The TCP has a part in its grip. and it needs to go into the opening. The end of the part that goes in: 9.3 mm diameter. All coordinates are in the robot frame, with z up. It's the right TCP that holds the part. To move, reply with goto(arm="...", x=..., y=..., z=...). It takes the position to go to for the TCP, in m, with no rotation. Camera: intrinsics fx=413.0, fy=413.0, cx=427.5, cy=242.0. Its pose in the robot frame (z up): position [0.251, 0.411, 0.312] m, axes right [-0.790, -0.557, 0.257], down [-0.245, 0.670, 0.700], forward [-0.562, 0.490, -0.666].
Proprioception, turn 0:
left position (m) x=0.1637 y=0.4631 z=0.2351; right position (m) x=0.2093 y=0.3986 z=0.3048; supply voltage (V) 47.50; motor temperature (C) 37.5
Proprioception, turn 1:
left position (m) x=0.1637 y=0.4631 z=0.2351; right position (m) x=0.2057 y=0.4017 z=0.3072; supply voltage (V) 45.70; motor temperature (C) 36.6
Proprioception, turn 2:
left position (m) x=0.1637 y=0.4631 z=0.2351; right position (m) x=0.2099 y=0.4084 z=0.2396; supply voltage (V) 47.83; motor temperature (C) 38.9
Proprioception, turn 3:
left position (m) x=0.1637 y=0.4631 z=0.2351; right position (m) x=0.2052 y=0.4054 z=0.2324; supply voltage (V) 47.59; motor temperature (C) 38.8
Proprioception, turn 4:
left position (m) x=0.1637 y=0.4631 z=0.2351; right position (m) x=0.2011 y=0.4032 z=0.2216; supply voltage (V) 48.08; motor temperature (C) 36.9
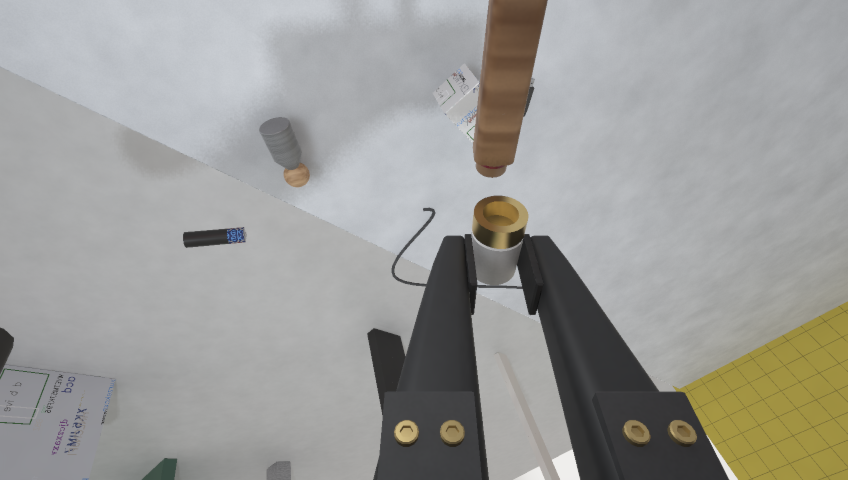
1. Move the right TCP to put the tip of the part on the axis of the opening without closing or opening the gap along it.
goto(arm="right", x=0.2038, y=0.4054, z=0.2393)
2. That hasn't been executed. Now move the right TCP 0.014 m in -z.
goto(arm="right", x=0.2011, y=0.4032, z=0.2076)
